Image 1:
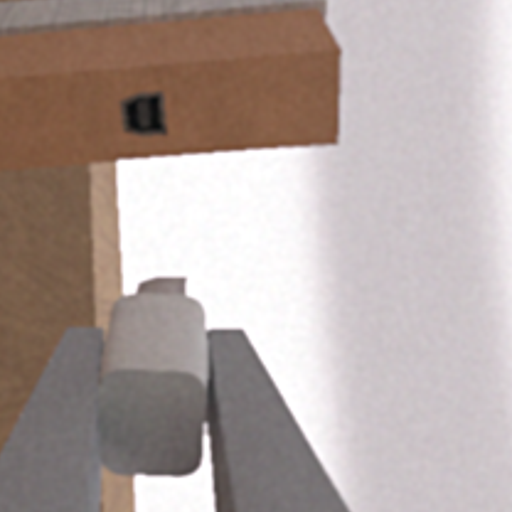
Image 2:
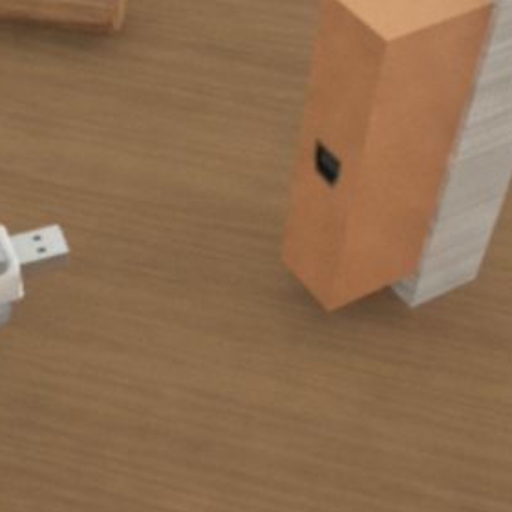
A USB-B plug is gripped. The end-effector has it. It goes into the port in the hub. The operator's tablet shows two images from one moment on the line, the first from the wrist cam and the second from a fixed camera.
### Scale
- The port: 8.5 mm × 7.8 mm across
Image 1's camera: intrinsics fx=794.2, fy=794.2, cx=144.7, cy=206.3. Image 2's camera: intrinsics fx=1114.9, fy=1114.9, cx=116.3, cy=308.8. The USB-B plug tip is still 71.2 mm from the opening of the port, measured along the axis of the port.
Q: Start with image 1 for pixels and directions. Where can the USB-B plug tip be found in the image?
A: [161, 299]

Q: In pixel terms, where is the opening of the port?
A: [143, 114]

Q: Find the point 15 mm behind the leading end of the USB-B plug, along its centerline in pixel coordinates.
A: [157, 354]

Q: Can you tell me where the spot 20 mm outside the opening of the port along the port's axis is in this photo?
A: [141, 155]

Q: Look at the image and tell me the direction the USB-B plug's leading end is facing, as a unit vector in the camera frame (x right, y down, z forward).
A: [0.06, -0.36, 0.93]

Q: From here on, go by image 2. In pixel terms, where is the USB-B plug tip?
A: [64, 247]

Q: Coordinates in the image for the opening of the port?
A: [326, 165]

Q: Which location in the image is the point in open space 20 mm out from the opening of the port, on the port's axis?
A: [258, 192]

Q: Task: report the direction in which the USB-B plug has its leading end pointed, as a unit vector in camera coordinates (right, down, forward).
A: [0.95, -0.26, 0.19]

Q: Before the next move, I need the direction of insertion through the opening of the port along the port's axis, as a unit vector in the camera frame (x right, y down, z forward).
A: [0.88, -0.37, 0.31]

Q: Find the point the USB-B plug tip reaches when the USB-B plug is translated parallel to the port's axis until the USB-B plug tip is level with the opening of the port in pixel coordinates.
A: [323, 146]

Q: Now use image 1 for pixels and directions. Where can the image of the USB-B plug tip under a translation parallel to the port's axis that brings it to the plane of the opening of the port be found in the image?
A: [162, 104]

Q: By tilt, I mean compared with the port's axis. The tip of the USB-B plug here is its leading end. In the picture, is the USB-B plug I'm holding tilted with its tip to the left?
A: No

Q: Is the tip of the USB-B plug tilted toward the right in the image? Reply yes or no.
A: yes

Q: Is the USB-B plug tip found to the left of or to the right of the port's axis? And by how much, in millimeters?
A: 4 mm right

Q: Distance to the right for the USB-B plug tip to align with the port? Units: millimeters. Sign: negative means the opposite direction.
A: -4

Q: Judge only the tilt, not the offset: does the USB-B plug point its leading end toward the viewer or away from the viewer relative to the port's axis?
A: Away

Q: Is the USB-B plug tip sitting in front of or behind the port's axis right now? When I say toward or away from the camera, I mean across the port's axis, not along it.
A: In front

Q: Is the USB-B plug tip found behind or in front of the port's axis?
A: In front

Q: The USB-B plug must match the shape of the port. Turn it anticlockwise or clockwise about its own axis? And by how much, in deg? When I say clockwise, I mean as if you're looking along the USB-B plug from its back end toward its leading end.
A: 5.5° anticlockwise

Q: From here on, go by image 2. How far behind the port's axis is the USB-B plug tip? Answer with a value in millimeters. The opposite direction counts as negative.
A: -2
